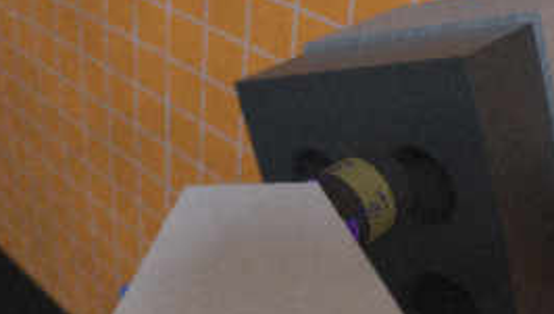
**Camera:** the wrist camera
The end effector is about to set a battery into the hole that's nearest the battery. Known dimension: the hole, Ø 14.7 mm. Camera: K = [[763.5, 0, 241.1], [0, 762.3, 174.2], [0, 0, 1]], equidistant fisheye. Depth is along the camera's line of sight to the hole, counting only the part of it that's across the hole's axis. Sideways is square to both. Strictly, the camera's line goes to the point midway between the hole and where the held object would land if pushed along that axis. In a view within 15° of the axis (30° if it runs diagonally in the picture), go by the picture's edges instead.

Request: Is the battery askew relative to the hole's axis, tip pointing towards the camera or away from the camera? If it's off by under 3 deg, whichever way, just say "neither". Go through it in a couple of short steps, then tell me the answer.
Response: If it were straight, the battery would be seen about 44° from end-on
It's seen about 52° from end-on
Its rear end leans 52 - 44 = 8° away from the camera, so its tip points towards the camera
Answer: towards
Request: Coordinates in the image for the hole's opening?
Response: (415, 190)
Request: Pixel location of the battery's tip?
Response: (383, 183)
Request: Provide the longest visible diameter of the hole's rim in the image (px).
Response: 82
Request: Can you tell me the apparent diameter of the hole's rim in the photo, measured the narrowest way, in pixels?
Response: 60
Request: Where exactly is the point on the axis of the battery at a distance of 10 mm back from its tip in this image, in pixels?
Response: (343, 208)
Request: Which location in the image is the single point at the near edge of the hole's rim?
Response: (441, 173)
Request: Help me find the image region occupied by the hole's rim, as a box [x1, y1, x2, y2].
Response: [382, 152, 449, 228]
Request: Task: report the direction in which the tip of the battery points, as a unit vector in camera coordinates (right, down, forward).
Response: [0.76, -0.42, 0.49]
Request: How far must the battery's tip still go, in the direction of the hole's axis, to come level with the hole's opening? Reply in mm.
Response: 5.5 mm
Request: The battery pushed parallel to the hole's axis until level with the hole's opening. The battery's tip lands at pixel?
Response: (401, 171)
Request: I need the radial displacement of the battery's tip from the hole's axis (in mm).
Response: 4.3
